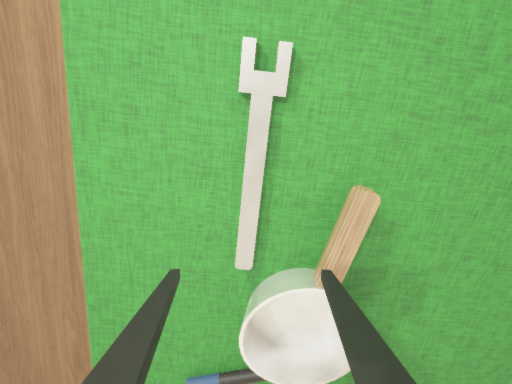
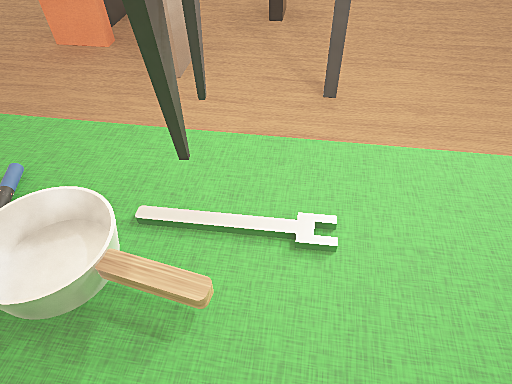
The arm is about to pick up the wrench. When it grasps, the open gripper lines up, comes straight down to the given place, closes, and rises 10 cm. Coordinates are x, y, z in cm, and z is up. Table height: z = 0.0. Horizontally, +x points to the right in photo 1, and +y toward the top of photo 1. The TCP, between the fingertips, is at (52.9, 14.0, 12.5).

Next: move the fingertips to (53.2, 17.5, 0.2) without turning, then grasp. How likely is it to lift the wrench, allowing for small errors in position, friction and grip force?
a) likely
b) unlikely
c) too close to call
a
